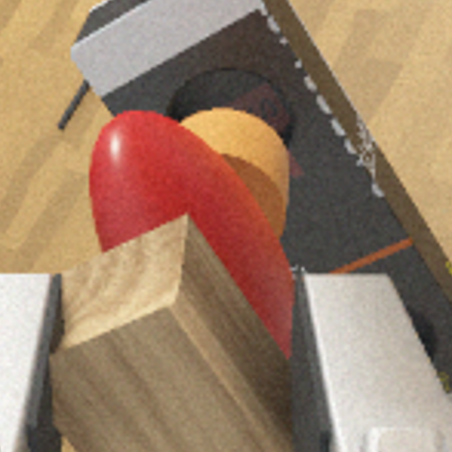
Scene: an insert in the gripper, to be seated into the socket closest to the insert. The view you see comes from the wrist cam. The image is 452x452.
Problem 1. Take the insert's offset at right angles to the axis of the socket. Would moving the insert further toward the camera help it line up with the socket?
No

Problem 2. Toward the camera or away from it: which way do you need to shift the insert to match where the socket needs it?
Away
